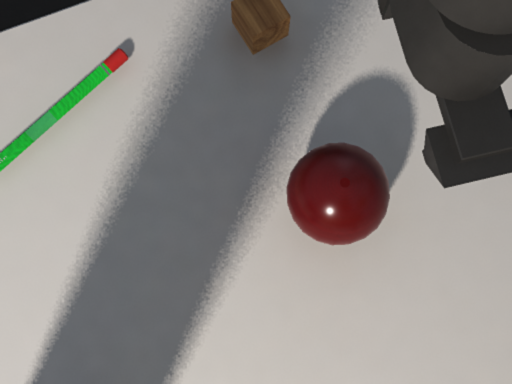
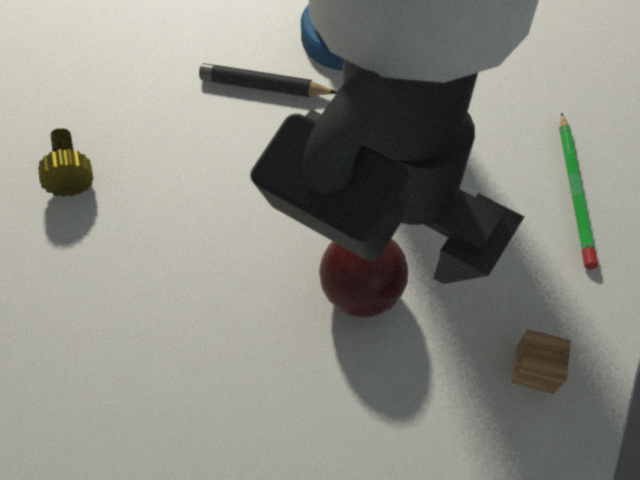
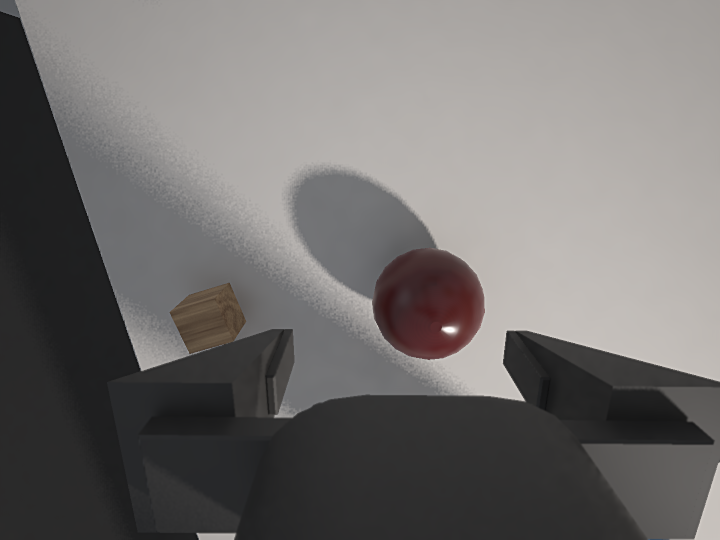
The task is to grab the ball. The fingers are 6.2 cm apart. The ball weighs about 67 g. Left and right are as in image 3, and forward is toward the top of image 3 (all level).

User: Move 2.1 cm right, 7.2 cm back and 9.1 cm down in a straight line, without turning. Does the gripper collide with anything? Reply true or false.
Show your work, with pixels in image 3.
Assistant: Path of the gripper's tip: (398, 346) to (420, 385)
Height above the table: 13.1 cm to 4.0 cm
Nothing is in the way.
Answer: false
